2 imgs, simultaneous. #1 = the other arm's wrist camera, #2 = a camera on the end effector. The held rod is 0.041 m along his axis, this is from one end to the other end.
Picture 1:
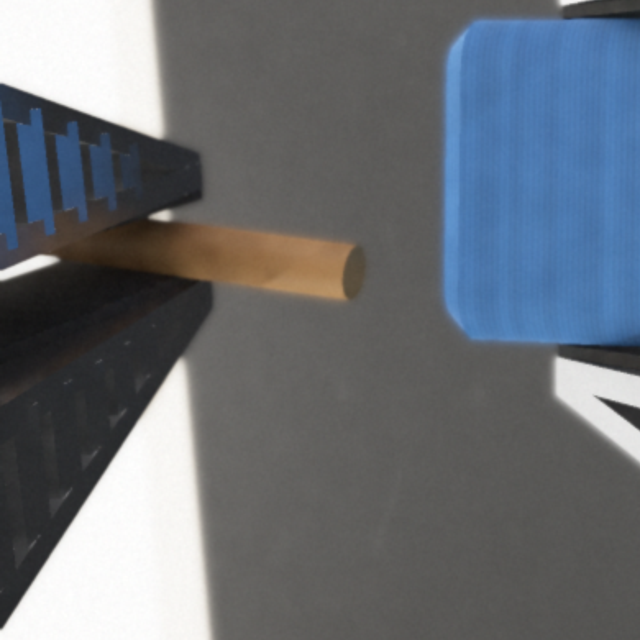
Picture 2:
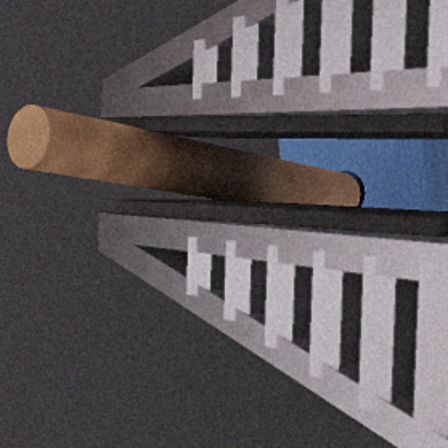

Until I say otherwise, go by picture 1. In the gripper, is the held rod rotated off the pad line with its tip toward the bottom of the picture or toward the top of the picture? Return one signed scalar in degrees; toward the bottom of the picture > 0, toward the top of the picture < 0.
6

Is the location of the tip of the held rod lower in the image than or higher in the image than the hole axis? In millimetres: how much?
1.3 mm lower

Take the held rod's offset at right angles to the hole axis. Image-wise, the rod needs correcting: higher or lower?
Higher

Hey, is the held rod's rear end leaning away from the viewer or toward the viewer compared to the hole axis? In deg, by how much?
1° toward

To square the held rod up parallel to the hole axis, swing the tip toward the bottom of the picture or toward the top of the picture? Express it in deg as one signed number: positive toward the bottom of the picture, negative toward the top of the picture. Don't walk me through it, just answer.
-6

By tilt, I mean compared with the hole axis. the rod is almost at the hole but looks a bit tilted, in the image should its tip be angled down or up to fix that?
its tip should be angled up.

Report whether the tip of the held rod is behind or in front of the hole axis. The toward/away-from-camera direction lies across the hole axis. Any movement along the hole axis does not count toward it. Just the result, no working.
In front

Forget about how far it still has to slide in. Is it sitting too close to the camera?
Yes

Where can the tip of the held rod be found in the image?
(354, 272)

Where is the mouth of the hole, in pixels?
(472, 260)

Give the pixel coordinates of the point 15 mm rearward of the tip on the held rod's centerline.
(188, 249)

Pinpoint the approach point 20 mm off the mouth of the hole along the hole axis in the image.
(257, 254)

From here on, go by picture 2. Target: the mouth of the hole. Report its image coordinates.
(345, 193)

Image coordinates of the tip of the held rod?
(340, 195)

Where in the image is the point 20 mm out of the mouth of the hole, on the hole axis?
(231, 192)

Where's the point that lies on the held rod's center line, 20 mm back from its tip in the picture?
(214, 172)

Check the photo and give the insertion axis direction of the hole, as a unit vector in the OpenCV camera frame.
[0.67, -0.01, 0.74]

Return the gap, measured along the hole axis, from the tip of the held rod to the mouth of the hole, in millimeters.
8.6

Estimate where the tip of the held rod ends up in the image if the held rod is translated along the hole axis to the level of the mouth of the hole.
(384, 195)

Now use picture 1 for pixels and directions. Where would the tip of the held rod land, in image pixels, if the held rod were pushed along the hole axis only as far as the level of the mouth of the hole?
(453, 275)
